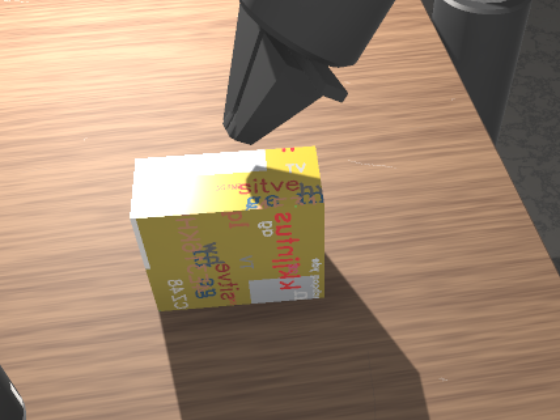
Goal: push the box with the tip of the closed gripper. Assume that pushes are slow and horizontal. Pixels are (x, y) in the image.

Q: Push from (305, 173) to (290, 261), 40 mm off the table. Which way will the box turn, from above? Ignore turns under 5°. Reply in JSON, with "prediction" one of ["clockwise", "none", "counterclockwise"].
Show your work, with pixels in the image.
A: In the image, it goes mostly down.
The center of mass is at (234, 231).
The push's line passes right of the center of mass.
Pushing down, right of the center of mass, turns it clockwise.
Answer: {"prediction": "clockwise"}
